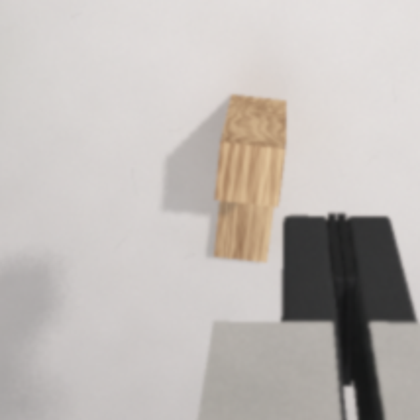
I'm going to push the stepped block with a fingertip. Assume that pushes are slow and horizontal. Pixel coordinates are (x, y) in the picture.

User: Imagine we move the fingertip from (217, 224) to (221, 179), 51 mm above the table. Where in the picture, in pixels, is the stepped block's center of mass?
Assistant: (251, 163)

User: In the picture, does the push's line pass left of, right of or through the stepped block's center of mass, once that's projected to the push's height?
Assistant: Left of it

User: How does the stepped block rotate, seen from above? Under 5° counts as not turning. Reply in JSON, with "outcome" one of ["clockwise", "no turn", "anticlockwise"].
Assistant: {"outcome": "clockwise"}
